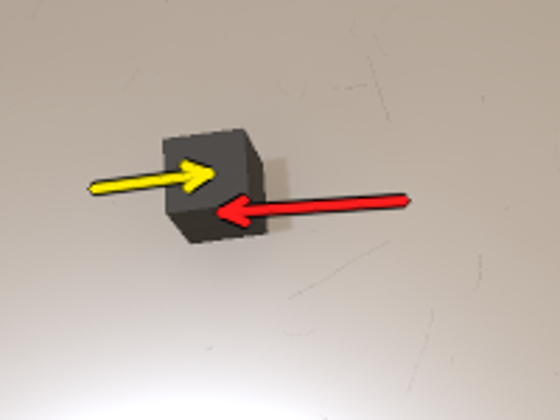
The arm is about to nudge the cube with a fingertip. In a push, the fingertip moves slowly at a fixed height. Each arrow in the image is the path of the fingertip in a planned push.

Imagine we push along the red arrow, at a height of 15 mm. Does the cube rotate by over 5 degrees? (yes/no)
yes
